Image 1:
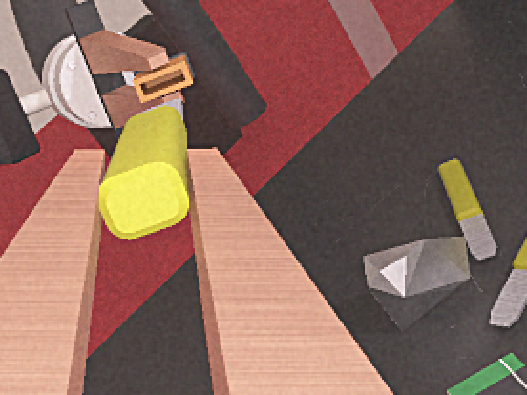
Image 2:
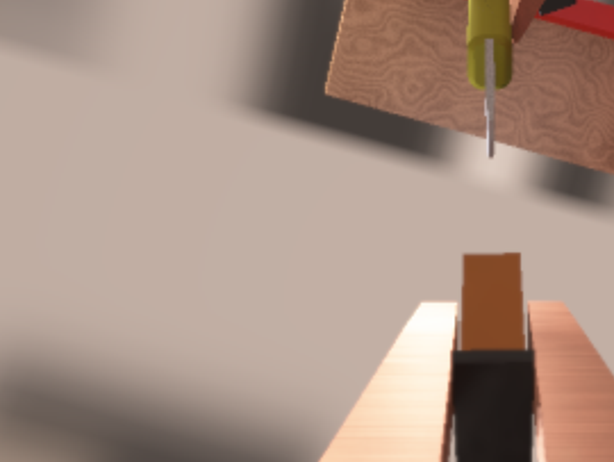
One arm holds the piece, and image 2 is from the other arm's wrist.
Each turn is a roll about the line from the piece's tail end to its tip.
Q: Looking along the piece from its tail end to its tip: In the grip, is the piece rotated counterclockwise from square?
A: Yes
